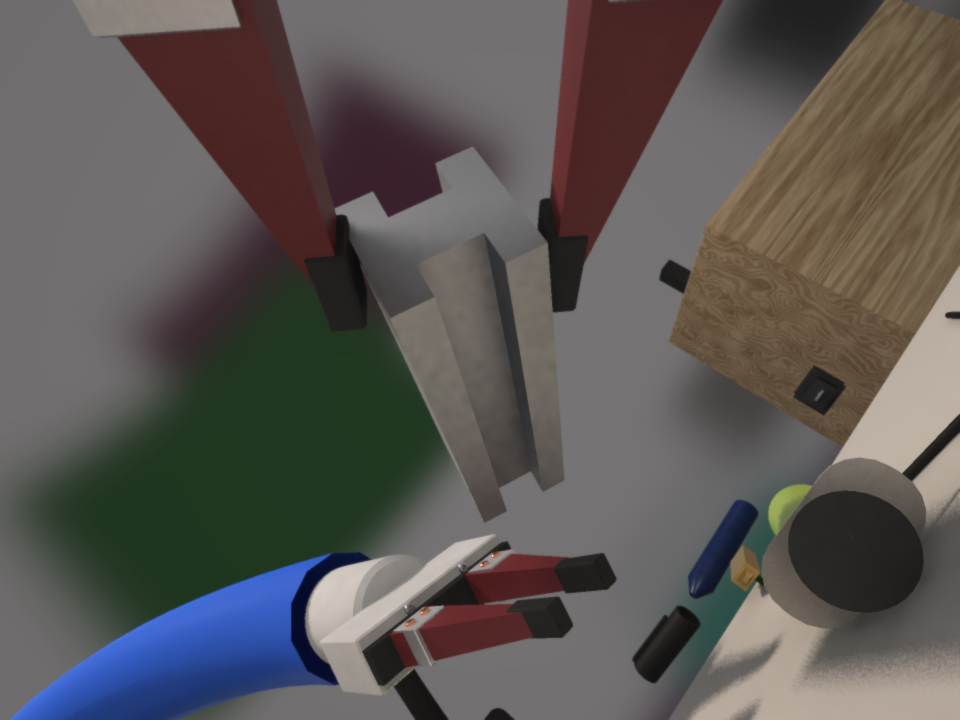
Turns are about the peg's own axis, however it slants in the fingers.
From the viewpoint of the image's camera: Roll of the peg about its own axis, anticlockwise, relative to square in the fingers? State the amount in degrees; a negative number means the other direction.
21
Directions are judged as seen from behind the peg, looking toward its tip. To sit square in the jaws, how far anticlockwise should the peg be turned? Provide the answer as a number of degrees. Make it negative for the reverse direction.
-21
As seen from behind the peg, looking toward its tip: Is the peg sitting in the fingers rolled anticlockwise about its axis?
Yes
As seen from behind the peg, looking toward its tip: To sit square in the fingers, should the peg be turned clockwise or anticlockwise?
Clockwise
